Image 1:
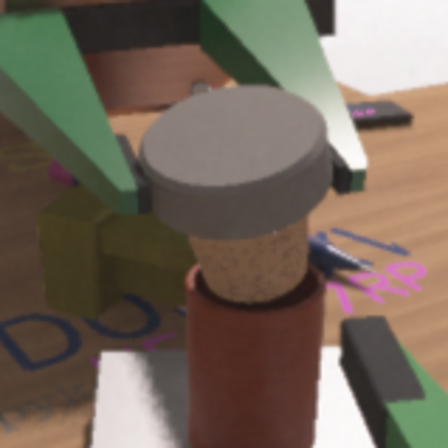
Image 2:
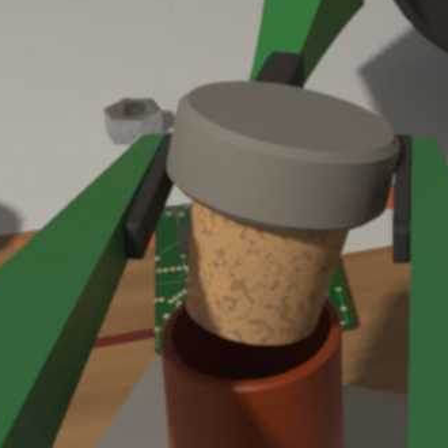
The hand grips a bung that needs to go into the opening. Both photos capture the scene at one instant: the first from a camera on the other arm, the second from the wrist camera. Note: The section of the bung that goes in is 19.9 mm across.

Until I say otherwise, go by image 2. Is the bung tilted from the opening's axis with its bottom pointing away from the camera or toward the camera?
Toward
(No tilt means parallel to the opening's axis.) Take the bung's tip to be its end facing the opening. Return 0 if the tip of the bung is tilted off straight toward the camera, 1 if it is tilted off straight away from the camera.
0
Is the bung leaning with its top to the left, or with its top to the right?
Top to the right
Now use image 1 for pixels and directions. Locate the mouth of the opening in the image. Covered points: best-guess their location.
(255, 279)
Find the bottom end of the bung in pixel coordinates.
(255, 266)
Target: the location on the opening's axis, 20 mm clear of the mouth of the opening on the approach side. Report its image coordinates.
(257, 165)
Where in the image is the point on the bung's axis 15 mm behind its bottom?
(242, 192)
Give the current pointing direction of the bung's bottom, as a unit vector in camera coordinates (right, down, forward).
[0.21, 0.62, 0.76]
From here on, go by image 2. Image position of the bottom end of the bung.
(251, 310)
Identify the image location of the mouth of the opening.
(251, 326)
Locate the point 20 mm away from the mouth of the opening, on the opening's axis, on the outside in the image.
(245, 188)
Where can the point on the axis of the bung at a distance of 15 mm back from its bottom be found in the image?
(274, 199)
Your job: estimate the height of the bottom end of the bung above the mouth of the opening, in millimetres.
2
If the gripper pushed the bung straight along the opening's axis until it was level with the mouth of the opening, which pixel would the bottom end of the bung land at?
(252, 326)
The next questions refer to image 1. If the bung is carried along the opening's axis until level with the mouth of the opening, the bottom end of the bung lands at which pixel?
(255, 279)
